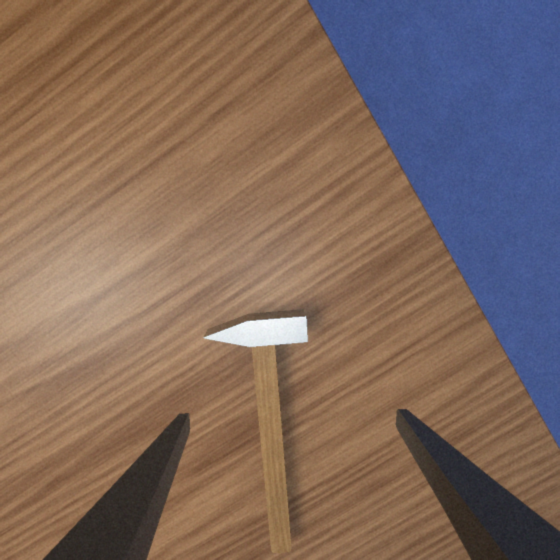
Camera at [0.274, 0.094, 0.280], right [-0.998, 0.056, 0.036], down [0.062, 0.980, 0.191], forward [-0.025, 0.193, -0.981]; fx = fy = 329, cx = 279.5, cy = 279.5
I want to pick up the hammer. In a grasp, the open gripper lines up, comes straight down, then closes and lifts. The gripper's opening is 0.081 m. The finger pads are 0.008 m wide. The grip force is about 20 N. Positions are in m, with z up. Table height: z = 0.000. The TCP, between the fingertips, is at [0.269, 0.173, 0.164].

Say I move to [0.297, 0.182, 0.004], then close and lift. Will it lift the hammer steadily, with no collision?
No
